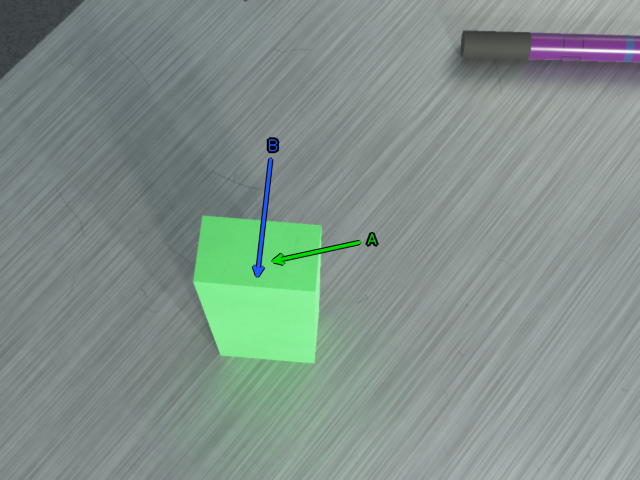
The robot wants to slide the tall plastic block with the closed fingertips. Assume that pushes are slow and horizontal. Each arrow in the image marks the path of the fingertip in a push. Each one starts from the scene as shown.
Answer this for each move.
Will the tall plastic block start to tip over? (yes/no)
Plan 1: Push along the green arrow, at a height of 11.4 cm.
yes
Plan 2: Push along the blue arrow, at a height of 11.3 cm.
yes
